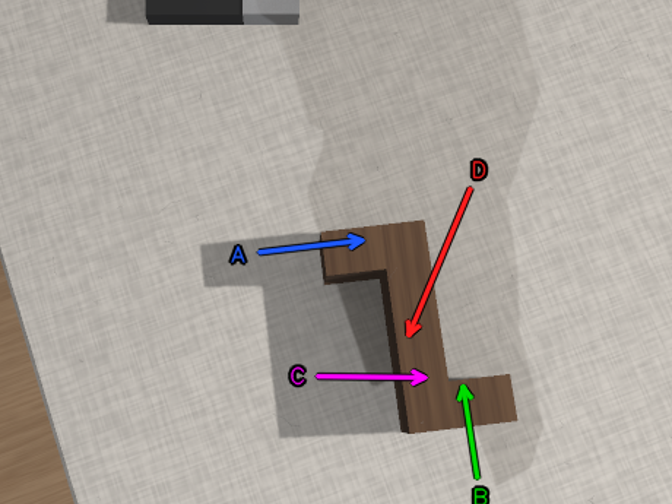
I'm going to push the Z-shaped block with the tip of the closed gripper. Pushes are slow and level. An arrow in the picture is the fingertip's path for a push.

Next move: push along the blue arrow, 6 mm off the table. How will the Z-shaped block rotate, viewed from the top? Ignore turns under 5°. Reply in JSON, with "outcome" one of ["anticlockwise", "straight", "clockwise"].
{"outcome": "clockwise"}
